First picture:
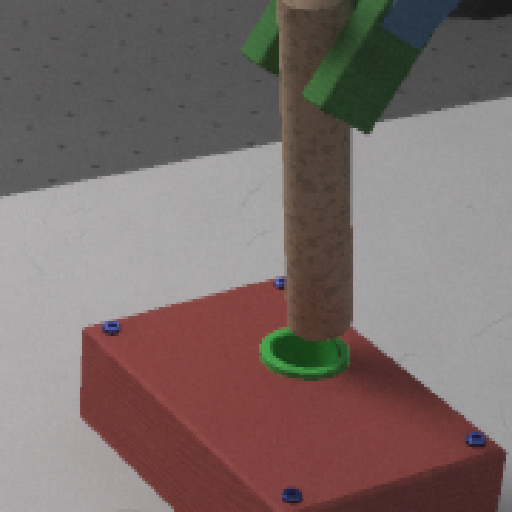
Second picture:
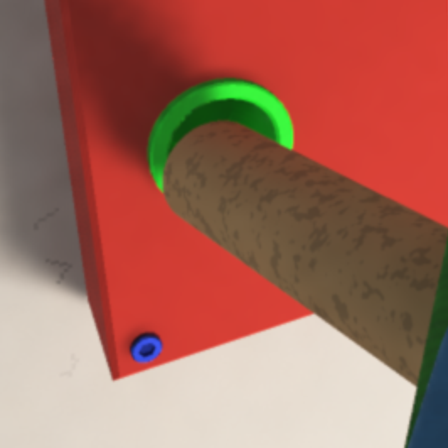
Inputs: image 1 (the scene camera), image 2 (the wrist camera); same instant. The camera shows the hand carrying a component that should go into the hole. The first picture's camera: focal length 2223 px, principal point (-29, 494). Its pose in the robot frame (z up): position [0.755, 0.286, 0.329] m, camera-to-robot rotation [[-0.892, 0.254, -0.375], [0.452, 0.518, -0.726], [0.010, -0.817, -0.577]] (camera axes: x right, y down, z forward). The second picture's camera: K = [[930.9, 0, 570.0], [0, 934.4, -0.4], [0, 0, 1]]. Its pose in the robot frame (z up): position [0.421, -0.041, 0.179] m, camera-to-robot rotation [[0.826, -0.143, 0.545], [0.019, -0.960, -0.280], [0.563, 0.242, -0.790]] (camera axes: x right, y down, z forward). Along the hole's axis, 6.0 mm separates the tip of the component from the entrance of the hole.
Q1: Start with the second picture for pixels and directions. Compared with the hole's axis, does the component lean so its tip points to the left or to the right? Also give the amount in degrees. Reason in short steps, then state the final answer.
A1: Tip at (210, 169)
50 mm back along its center line: (391, 278)
If it were straight, that would be at (321, 336)
The difference has a component of 79.8 px to the right
At about 8.5 px/mm, that's 79.8 / 8.5 = 9.4 mm
Its rear end leans asin(9.4 / 50) = 11° that way, so its tip points to the left
Answer: 11° left
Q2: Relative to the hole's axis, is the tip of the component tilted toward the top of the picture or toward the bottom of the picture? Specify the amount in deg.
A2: 4° down
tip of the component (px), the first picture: (319, 325)
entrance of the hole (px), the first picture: (305, 349)
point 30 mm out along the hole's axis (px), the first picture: (317, 246)
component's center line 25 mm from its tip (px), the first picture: (318, 248)
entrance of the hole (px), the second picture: (225, 148)
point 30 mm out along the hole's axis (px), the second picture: (282, 227)
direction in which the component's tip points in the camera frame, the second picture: [-0.71, -0.14, 0.69]
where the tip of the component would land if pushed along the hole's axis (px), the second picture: (201, 155)
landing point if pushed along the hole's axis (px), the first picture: (317, 345)
